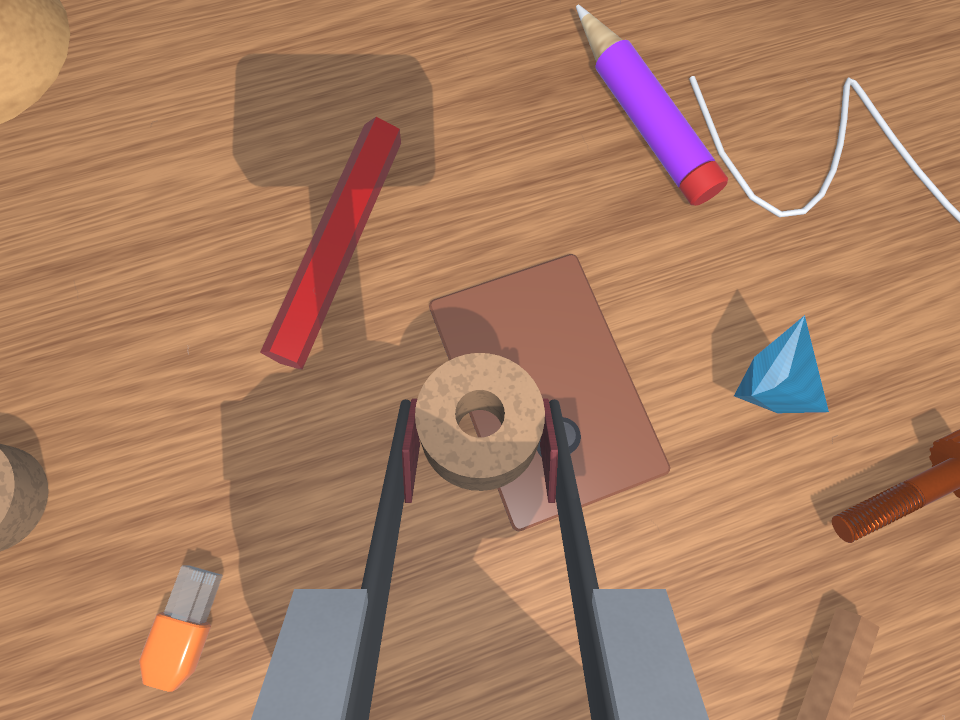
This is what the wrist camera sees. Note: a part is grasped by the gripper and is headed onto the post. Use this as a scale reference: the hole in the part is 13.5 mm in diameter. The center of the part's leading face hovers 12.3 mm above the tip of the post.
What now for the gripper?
Swing the part's rear end 3° right and 5° toward the bottom of the picture, pivoting on its bottom. Shift the part 2.69 cm right and 0.14 cm toward the top of the picture. Then guide it straight on.
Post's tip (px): (562, 434)
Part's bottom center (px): (480, 431)
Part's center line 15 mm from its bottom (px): (480, 417)
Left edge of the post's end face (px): (550, 434)
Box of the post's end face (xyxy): [550, 422, 575, 447]
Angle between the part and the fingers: 46°
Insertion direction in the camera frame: [-0.05, 0.27, 0.96]
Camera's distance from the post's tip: 22.4 cm
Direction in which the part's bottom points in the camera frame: [0.00, 0.35, 0.94]
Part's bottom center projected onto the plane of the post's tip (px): (478, 438)
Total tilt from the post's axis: 5°
